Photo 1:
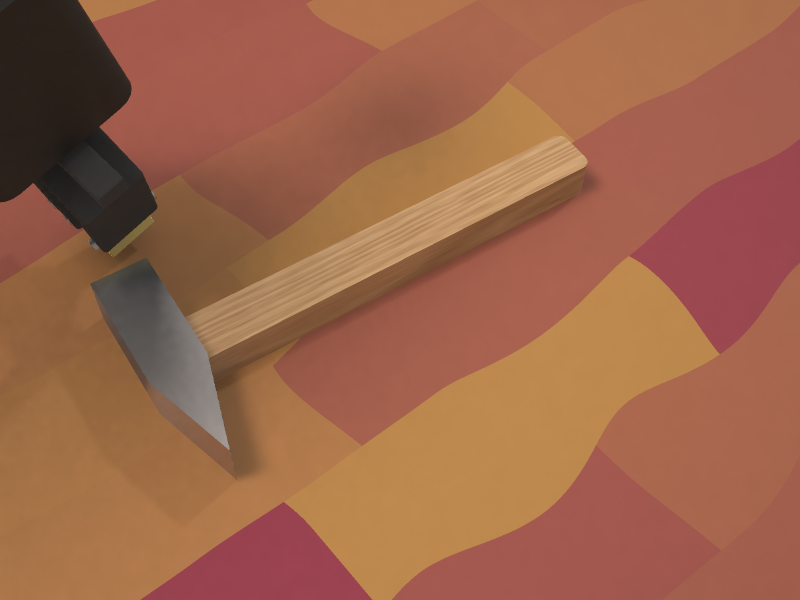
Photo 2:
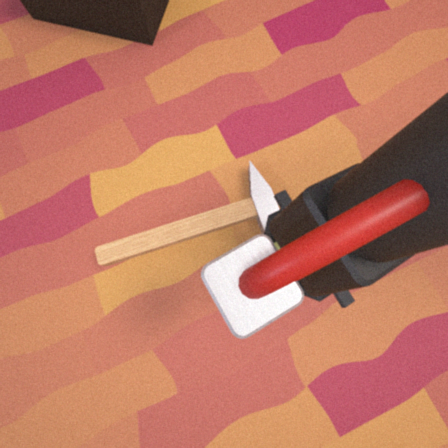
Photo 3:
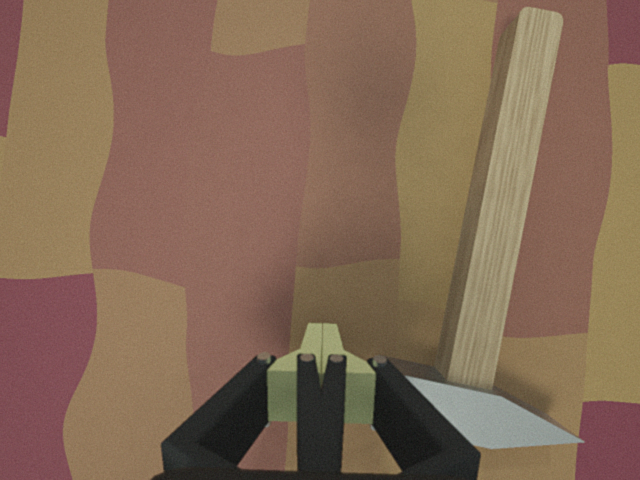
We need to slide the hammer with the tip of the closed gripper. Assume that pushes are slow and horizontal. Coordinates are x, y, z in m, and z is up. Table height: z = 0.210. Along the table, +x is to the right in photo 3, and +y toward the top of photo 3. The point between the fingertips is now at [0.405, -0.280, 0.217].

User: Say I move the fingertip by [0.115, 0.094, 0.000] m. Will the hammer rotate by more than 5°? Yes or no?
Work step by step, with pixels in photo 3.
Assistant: The push goes from [322, 344] to [572, 136].
In photo 3, it goes mostly right.
The center of mass is at [457, 377]. Projected to the push's height, it's at [454, 374].
The push's line passes above the center of mass.
Pushing right, above the center of mass, turns it clockwise.
Answer: Yes
